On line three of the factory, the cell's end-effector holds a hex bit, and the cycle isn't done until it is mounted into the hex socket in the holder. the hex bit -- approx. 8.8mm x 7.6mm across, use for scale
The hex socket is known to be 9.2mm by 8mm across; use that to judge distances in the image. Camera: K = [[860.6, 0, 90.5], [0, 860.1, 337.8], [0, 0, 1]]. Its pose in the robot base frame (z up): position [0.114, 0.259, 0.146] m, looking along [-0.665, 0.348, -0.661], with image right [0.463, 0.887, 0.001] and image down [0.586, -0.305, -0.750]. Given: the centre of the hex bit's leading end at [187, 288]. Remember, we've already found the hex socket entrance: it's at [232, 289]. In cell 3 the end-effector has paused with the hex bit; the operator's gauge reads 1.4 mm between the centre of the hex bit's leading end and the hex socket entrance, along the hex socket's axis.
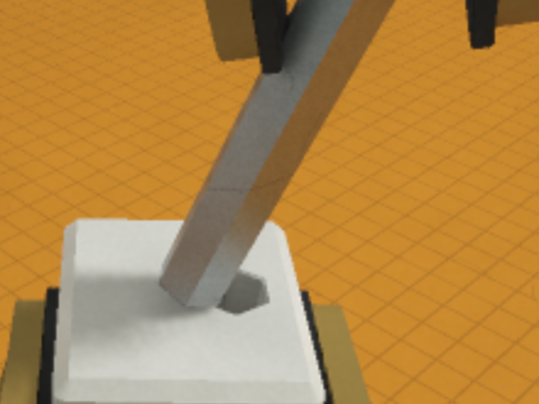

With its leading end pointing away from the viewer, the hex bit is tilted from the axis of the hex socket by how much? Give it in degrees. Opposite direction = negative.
-4

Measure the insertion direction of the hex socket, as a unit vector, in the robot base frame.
[-0.01, 0.01, -1.00]

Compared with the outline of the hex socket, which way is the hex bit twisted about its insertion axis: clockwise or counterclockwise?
It's twisted clockwise.

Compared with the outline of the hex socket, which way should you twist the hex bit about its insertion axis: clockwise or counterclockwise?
Twist it counterclockwise.

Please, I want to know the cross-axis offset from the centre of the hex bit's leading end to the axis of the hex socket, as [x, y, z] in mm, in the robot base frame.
[1.2, 5.9, 0.0]

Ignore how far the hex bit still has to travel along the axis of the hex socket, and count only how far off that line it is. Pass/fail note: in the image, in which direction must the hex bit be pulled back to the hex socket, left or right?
Right

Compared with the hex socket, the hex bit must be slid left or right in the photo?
Right

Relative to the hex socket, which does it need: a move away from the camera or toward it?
away

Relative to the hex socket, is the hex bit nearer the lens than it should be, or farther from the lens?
Nearer

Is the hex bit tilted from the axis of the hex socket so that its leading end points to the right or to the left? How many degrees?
19° left

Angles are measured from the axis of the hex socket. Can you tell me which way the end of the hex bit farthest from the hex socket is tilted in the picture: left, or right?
Right

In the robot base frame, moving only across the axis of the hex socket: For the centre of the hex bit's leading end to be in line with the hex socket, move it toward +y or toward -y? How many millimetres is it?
5.9 mm +y
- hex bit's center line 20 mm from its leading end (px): [262, 149]
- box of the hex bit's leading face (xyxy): [161, 270, 212, 307]
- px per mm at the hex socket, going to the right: 8.2
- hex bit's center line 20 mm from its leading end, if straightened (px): [201, 141]
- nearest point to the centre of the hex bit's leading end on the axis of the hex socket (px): [233, 280]
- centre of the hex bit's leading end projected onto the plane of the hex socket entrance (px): [186, 297]
